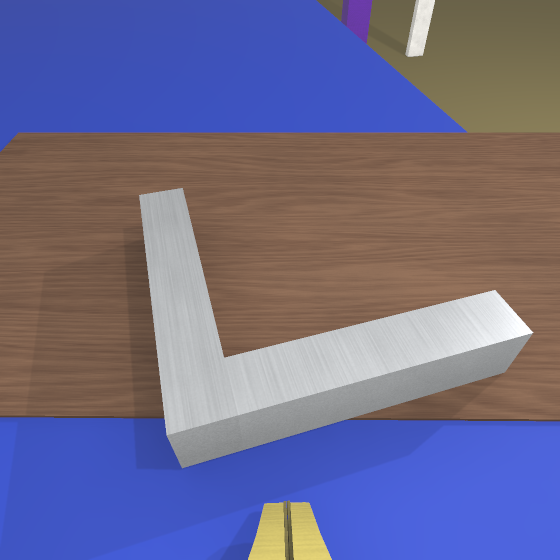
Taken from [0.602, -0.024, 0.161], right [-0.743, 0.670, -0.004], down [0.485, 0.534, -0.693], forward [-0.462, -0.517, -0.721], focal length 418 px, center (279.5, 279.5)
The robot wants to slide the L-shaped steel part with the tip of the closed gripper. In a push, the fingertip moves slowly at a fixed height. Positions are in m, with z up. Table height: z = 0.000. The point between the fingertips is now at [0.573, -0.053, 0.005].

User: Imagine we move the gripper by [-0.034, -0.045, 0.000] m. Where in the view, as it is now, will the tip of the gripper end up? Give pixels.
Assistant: [274, 367]

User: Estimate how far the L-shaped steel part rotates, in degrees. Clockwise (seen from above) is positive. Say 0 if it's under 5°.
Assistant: 0
